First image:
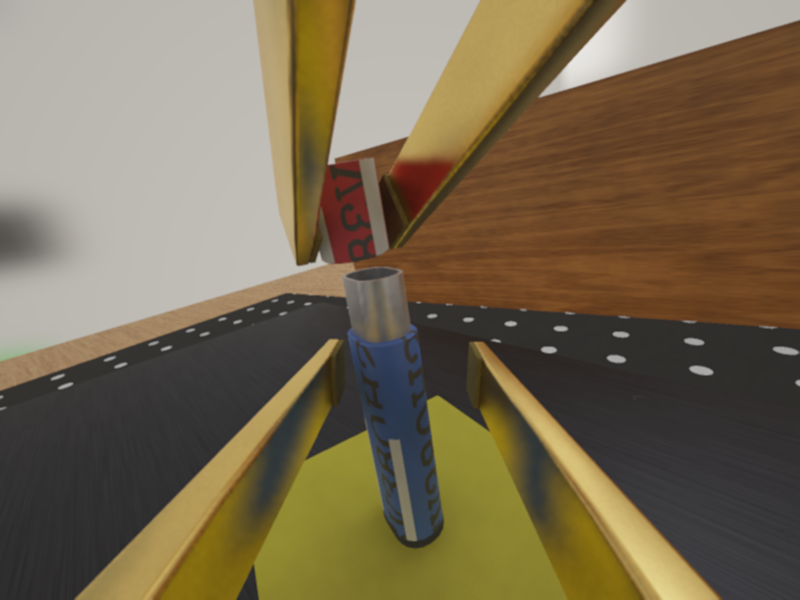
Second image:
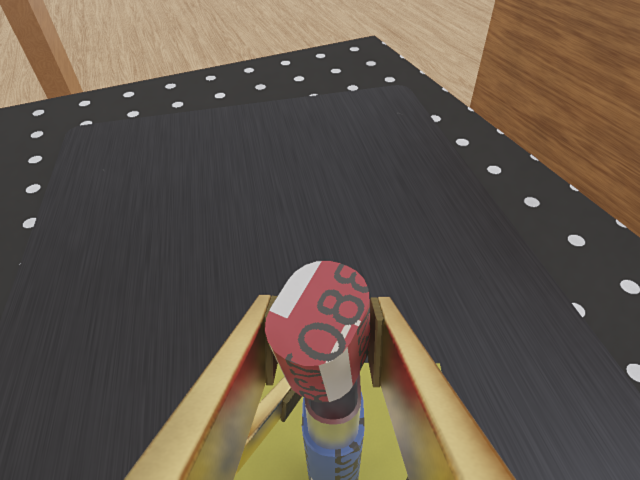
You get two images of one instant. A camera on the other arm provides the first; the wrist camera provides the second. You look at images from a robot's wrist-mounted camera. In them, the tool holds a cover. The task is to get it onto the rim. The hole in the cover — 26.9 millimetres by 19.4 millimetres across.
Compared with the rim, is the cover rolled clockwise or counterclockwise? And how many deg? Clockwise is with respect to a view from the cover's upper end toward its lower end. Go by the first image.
27° clockwise
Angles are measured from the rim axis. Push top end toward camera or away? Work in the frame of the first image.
away
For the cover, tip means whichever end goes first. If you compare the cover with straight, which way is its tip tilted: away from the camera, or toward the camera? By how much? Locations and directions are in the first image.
Away from the camera, 8 degrees
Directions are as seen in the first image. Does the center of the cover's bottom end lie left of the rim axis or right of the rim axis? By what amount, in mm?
4 mm left
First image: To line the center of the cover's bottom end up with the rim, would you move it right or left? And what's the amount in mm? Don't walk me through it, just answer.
4 mm right
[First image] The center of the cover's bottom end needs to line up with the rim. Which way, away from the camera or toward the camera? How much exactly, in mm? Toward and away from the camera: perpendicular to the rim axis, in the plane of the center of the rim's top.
5 mm toward
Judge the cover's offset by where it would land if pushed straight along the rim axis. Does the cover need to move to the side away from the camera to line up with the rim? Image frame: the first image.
No
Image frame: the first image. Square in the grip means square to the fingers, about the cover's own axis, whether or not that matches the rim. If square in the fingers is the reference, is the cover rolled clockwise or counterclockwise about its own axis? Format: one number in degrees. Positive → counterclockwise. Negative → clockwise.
-26
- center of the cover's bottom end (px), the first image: (356, 249)
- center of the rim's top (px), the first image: (371, 273)
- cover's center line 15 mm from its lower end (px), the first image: (347, 207)
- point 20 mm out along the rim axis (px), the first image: (361, 215)
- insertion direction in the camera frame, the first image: [0.14, 0.95, 0.28]
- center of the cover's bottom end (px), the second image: (327, 353)
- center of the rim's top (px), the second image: (332, 384)
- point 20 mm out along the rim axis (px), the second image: (332, 352)
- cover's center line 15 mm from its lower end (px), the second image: (322, 332)
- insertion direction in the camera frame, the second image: [0.02, 0.70, 0.72]
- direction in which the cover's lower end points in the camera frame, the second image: [0.10, 0.60, 0.79]
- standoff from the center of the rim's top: 9 mm
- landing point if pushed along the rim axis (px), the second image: (327, 366)
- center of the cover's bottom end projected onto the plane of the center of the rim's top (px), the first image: (360, 272)
